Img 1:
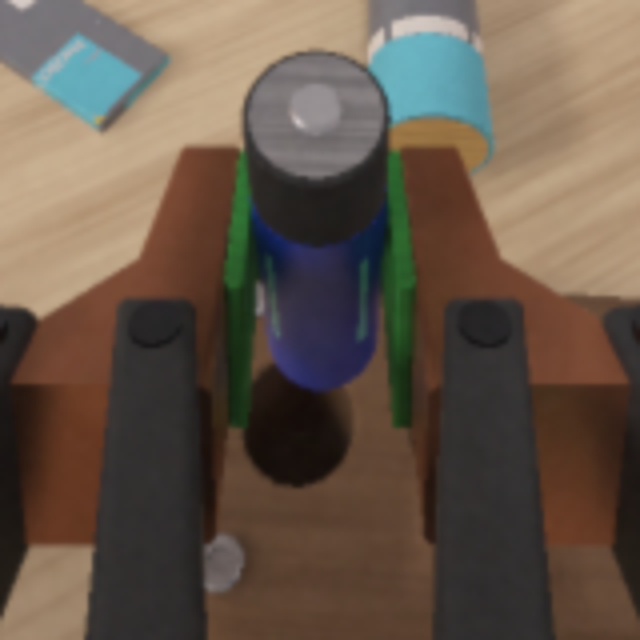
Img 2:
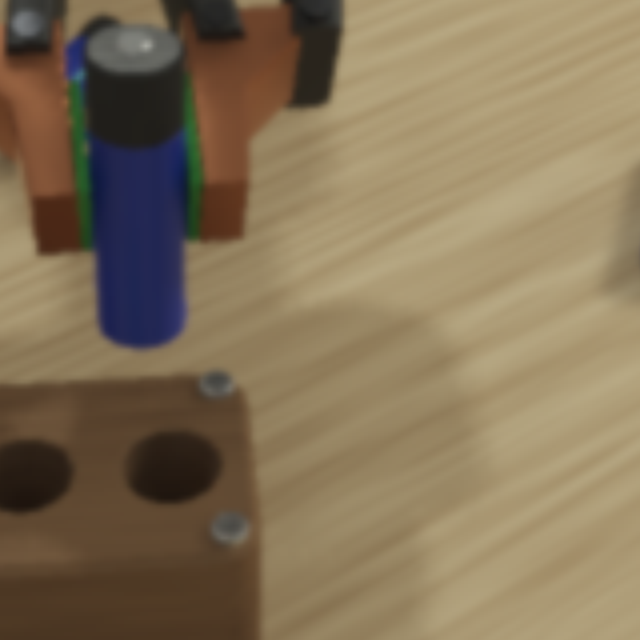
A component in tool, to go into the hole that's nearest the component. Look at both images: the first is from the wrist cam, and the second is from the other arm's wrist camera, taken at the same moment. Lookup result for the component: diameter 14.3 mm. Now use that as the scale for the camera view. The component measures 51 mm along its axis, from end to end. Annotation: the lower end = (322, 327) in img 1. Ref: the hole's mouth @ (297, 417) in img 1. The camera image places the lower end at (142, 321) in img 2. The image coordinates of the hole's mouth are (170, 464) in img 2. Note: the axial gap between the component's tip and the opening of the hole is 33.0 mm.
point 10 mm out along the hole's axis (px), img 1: (297, 390)
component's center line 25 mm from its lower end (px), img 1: (319, 235)
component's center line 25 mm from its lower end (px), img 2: (138, 193)
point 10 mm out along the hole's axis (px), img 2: (168, 424)
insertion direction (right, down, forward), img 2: [0.01, 0.73, 0.68]
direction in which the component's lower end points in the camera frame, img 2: [-0.02, 0.76, 0.65]
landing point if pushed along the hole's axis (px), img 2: (151, 461)
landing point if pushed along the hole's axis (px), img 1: (319, 426)
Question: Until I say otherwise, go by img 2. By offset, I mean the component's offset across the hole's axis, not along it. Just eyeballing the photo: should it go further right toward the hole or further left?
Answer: It should go further right.
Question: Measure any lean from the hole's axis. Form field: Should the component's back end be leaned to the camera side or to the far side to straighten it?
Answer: The back end should be leaned 2° to the camera side.
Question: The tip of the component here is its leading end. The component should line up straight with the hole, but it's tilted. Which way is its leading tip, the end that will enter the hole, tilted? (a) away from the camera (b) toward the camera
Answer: b
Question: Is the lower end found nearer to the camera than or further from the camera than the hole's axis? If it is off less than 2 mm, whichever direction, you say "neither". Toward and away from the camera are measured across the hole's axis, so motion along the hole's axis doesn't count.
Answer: neither
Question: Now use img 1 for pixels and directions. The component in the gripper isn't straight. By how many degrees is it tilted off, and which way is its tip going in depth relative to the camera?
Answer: 2°, tip away from the camera
